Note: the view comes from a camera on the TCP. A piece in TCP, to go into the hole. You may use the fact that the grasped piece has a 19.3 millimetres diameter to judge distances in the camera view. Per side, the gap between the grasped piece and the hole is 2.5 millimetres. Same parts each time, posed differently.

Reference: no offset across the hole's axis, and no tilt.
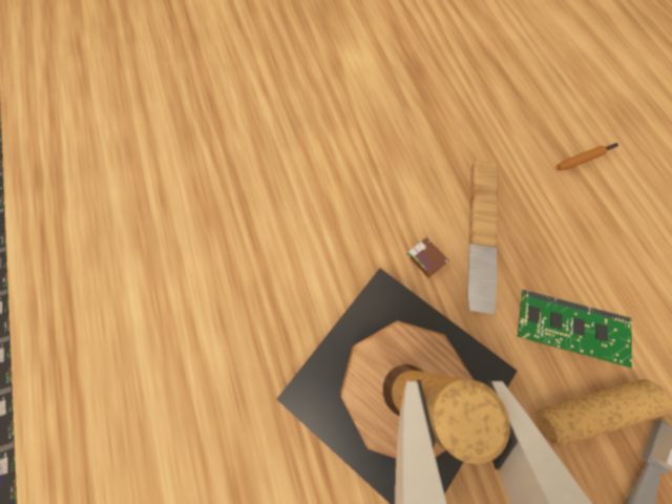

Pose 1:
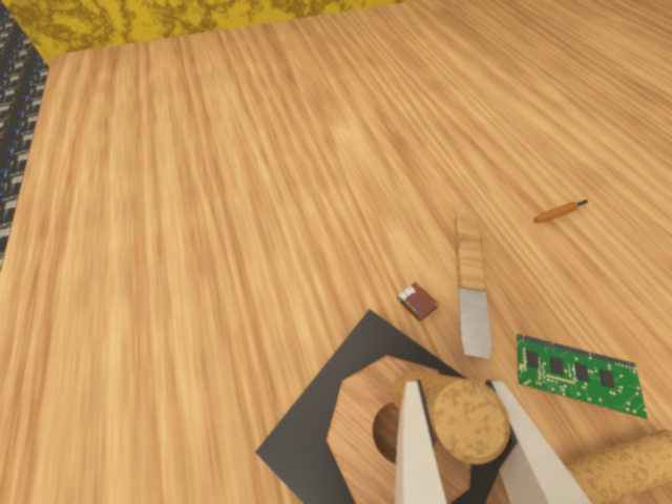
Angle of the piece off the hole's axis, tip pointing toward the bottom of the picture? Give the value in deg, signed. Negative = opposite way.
-15
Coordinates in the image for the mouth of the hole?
x=400, y=432
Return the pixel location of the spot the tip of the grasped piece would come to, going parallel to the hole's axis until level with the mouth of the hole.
x=410, y=394
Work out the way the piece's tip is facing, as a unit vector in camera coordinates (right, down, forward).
[0.00, 0.31, 0.95]

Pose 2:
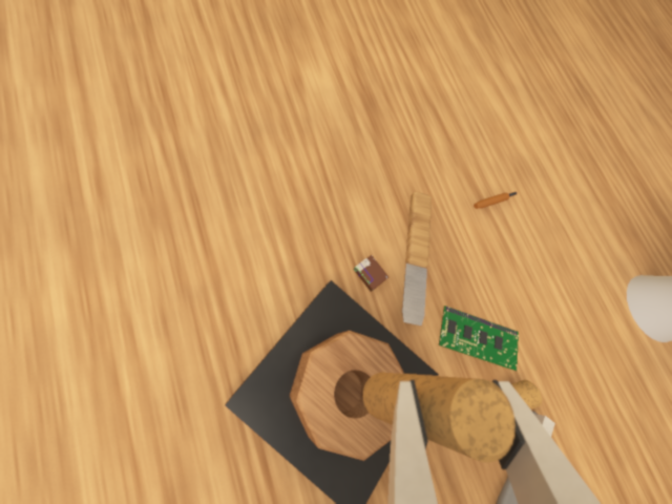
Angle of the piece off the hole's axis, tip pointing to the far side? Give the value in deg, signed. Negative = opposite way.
0
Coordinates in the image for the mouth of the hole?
x=355, y=393
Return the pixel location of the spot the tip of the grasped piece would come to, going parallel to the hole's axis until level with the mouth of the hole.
x=356, y=389
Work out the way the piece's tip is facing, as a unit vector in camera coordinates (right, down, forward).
[-0.26, 0.31, 0.91]

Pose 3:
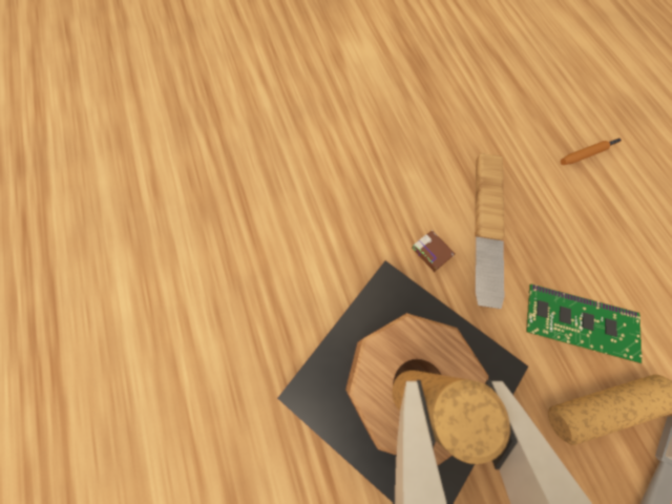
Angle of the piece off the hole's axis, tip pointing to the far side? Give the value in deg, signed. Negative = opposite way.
1
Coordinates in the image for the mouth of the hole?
x=419, y=386
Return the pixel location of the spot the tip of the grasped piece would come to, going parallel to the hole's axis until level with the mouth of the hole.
x=412, y=393
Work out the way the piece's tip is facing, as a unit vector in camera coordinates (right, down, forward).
[0.00, 0.31, 0.95]

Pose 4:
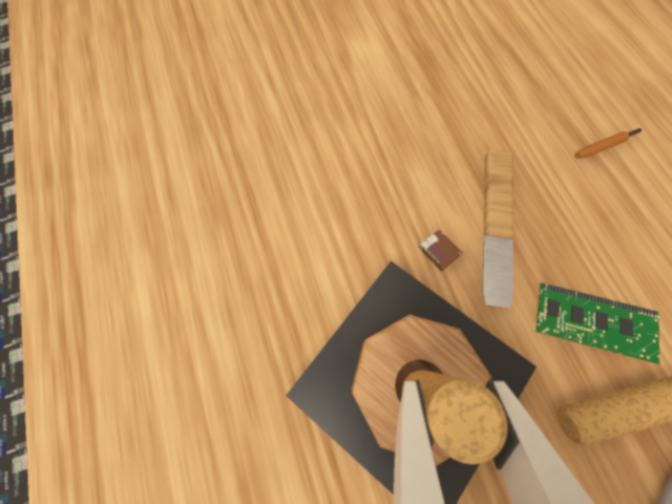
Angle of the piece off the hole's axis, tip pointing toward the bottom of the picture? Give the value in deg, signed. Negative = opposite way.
0
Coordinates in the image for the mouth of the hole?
x=421, y=387
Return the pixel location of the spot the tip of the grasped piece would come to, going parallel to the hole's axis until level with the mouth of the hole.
x=421, y=392
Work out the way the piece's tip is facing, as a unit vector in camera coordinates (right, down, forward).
[0.09, 0.31, 0.95]

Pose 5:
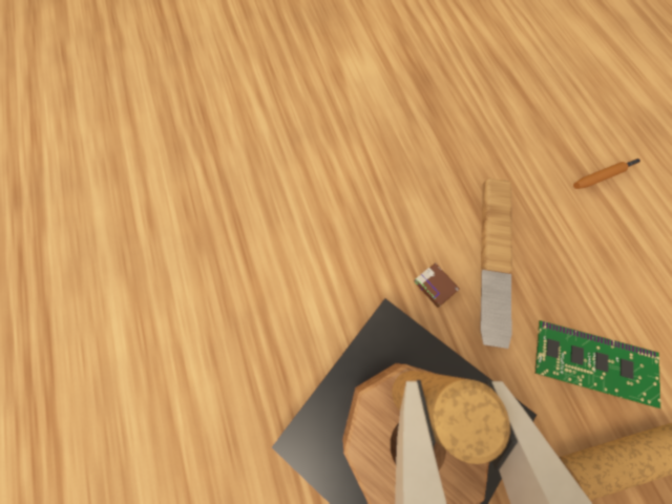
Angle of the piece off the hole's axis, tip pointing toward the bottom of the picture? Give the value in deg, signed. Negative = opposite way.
0
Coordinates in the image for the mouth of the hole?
x=417, y=446
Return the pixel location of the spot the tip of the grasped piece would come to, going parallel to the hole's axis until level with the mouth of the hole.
x=412, y=393
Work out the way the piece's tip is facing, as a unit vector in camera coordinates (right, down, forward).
[0.00, 0.31, 0.95]

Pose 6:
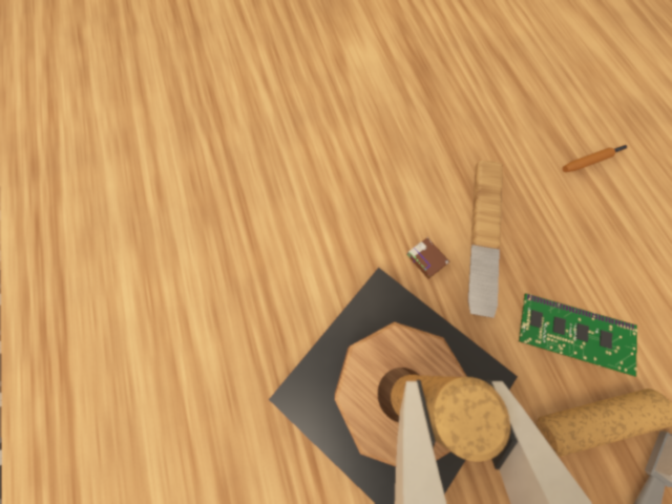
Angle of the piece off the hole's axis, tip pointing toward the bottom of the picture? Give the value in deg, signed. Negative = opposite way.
2
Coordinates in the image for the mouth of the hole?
x=403, y=394
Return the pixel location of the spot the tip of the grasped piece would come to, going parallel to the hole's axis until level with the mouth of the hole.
x=408, y=396
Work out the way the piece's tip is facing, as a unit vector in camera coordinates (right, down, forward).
[-0.01, 0.35, 0.94]

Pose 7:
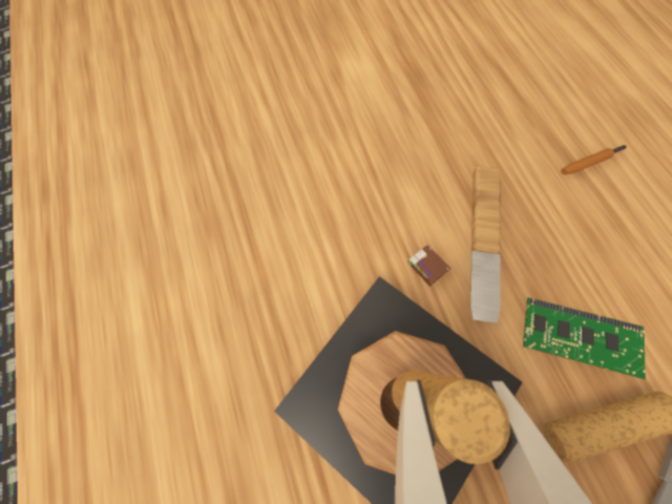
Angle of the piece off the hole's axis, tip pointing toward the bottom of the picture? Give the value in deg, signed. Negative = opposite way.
-1
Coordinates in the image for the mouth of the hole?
x=406, y=403
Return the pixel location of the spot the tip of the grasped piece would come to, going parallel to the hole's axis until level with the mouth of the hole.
x=409, y=391
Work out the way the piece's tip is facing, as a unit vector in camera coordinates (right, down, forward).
[0.00, 0.31, 0.95]
